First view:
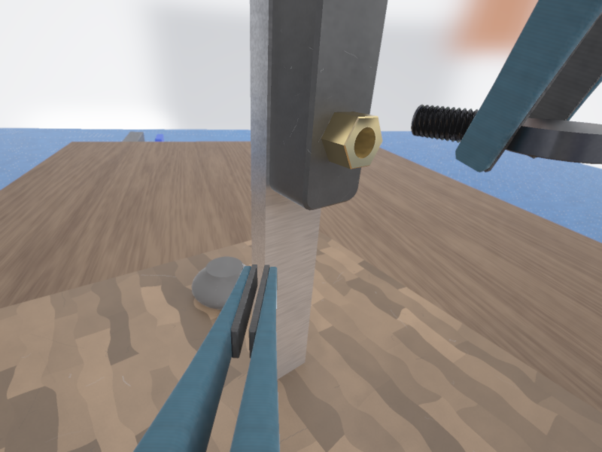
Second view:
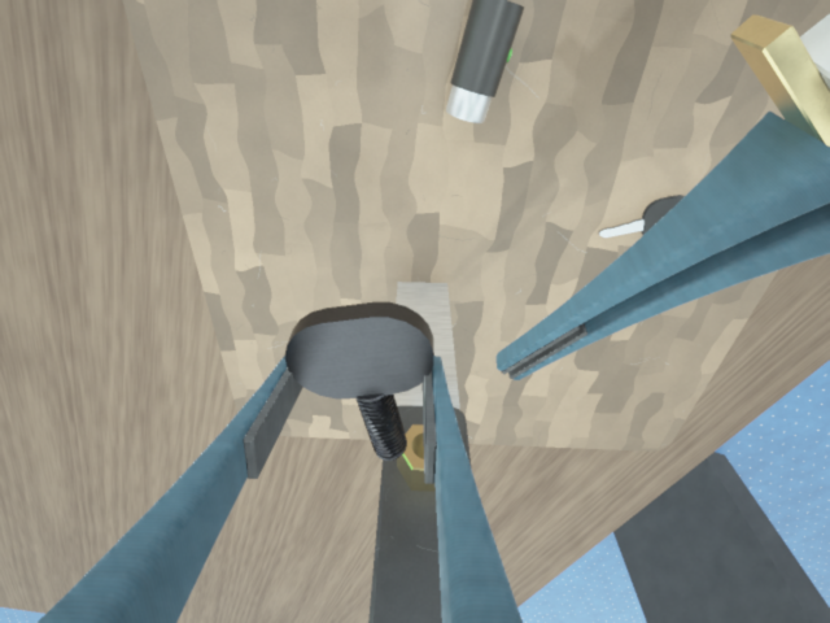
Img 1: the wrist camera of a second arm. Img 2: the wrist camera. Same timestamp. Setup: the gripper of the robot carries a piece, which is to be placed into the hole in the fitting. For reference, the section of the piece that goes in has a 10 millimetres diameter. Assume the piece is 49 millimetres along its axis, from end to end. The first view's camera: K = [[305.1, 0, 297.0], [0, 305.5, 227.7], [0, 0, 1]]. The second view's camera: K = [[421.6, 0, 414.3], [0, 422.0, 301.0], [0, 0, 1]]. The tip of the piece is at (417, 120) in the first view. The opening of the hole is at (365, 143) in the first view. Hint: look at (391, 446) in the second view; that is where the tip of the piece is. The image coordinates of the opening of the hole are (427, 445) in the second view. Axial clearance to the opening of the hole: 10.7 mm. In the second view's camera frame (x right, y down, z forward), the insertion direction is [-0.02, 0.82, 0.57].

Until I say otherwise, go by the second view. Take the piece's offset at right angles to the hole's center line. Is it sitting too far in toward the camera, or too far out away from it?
Too far in toward the camera
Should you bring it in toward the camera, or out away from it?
Out away from it
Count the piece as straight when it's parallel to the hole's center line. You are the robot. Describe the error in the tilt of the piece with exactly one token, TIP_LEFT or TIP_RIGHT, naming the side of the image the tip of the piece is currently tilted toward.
TIP_RIGHT
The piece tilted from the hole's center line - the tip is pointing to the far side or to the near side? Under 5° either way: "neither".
neither
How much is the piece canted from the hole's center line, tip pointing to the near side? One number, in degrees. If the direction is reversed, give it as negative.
-2
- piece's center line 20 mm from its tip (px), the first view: (485, 128)
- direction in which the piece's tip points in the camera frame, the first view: [-0.74, -0.32, 0.59]
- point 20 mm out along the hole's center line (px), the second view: (430, 402)
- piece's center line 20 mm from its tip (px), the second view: (376, 400)
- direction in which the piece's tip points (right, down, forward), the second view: [0.16, 0.80, 0.58]
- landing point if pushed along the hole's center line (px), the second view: (391, 468)
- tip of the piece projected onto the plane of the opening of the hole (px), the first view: (390, 115)
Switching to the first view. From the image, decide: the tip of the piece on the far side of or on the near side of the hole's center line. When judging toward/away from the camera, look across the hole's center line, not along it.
far side
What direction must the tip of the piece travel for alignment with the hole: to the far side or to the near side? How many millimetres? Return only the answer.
9.6 mm to the near side
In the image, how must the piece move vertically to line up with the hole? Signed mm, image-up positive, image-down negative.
-10.4 mm
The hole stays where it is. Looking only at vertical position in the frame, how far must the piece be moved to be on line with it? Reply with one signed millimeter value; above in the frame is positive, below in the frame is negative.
-10.4 mm
